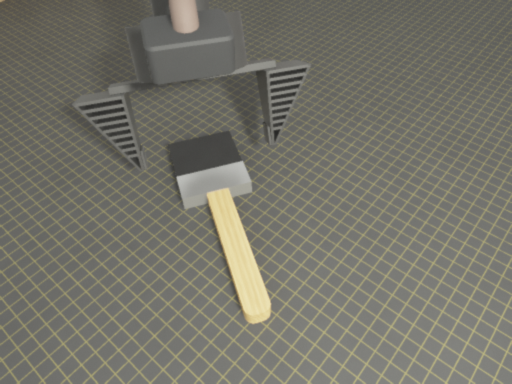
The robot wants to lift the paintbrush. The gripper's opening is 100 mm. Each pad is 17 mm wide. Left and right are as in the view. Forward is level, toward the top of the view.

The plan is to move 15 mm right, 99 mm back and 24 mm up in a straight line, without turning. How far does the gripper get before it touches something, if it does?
All the way
